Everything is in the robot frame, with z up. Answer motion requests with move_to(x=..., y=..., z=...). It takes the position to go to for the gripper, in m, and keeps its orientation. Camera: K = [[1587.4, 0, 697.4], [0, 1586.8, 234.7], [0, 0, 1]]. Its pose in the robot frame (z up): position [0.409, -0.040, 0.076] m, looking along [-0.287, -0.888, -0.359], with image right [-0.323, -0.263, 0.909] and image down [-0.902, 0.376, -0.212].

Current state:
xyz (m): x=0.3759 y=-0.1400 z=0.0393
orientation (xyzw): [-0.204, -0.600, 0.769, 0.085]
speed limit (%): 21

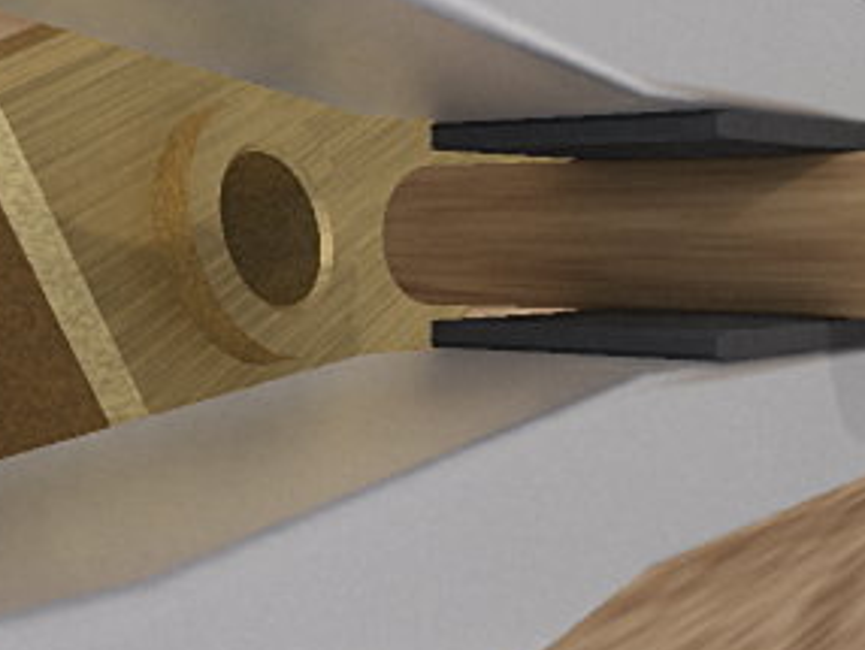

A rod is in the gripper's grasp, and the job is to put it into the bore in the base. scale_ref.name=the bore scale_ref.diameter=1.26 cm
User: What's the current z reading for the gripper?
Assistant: 0.0393
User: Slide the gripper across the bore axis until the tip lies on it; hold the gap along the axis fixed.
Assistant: move_to(x=0.3800, y=-0.1385, z=0.0393)
